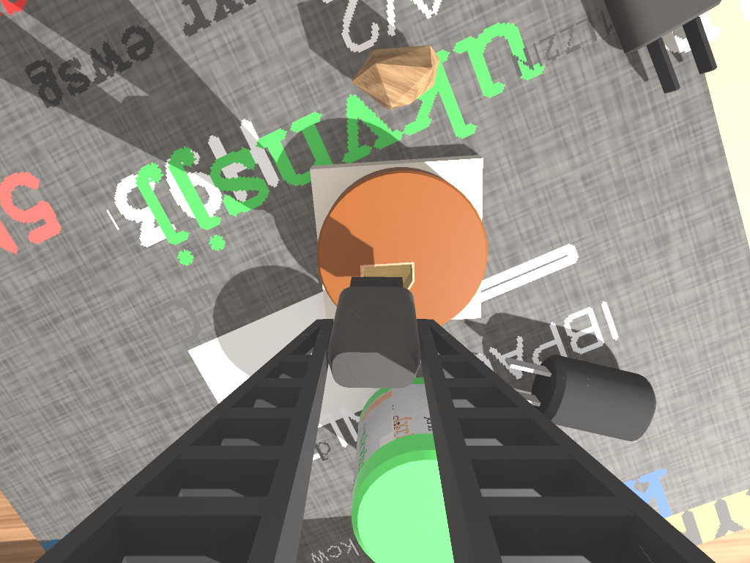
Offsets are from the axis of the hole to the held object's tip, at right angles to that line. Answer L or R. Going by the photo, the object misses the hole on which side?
L

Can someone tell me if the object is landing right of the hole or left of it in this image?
It's landing left of it.

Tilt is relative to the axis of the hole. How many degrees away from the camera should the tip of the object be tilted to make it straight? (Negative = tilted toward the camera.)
5.5°

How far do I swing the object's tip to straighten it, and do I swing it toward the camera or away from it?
5.5°, away from the camera

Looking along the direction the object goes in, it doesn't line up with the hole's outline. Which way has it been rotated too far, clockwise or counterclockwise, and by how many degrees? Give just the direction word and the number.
clockwise 3.6
